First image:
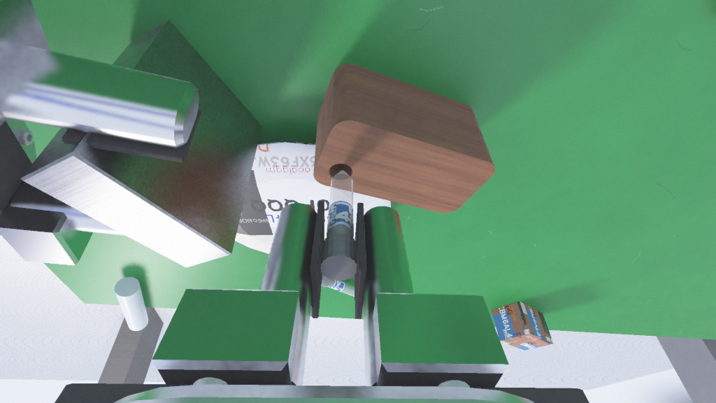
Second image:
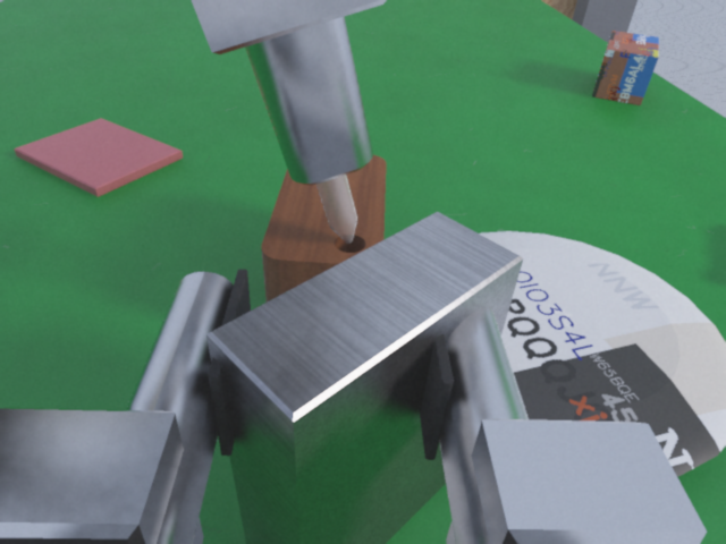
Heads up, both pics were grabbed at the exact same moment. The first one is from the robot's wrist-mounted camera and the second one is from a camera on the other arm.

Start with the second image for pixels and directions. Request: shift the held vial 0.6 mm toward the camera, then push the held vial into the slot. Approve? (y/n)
No. Swing the held vial's rear end 14° right and 5° away from the camera, pivoting on its tip. Then make that move, and guide it straight in.
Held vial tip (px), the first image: (342, 172)
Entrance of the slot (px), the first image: (340, 172)
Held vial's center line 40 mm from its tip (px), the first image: (339, 245)
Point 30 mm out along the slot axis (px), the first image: (340, 238)
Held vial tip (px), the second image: (348, 241)
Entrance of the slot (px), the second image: (350, 243)
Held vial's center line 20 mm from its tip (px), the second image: (332, 183)
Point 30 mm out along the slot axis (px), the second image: (353, 144)
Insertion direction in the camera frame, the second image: [-0.05, 0.78, 0.62]
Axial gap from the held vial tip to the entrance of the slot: 0.4 mm
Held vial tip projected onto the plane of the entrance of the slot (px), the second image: (348, 242)
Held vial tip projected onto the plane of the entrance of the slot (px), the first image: (342, 171)
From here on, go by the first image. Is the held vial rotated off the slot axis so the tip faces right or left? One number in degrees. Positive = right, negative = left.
1
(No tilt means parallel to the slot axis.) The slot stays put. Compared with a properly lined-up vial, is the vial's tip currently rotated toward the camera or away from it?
The tip is rotated 15° away from the camera.
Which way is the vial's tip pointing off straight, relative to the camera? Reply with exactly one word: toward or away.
away
